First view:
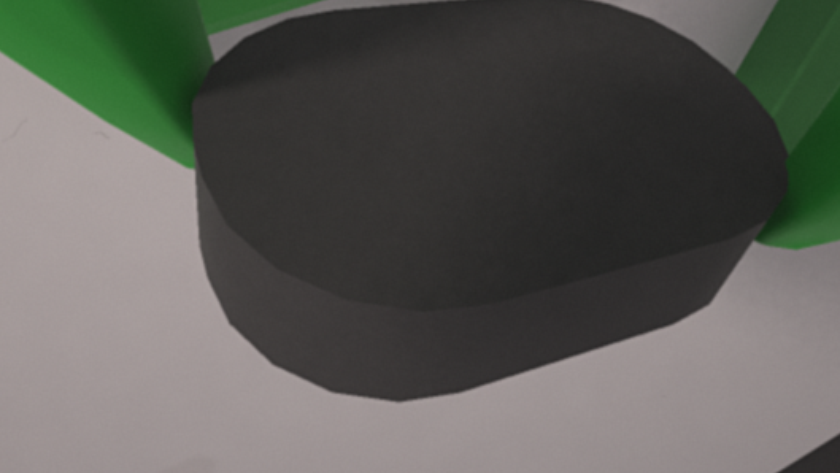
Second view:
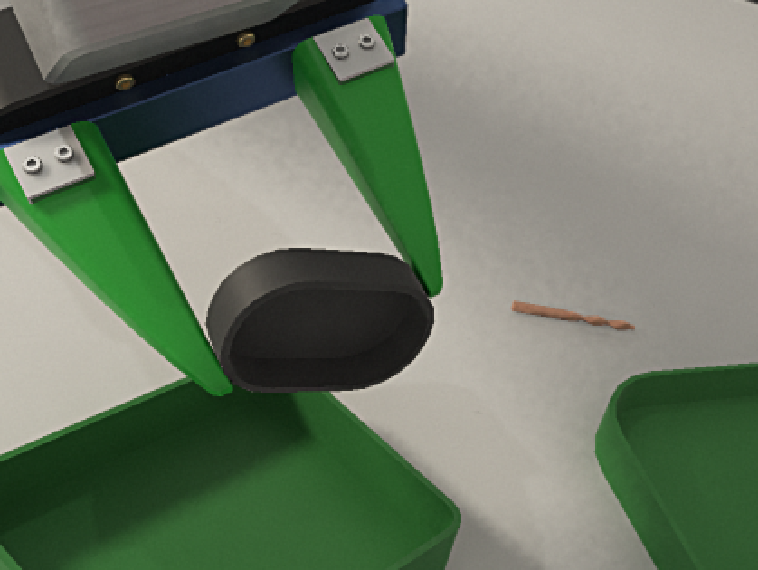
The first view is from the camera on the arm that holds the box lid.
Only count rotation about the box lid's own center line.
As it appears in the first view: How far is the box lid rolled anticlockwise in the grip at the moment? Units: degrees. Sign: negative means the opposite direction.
30
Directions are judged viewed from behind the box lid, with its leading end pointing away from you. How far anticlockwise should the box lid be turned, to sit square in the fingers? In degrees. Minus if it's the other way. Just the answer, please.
-30
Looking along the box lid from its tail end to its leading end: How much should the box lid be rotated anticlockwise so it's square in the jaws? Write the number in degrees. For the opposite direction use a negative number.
-30
